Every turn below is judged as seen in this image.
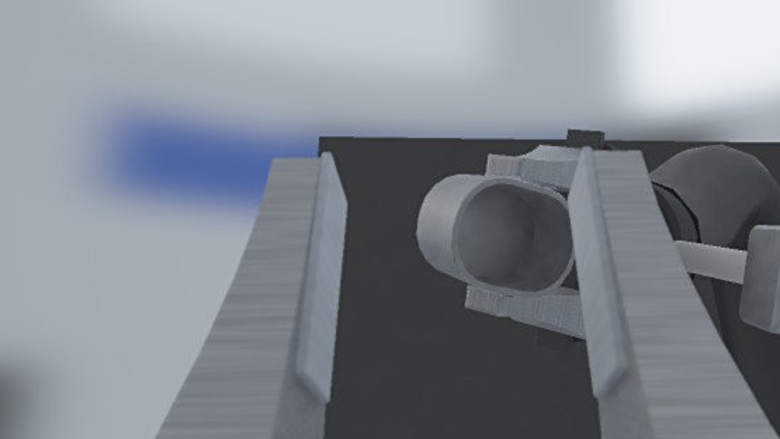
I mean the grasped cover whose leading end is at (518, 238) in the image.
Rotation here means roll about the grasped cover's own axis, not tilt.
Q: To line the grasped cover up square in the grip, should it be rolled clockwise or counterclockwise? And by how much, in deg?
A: 5 degrees counterclockwise
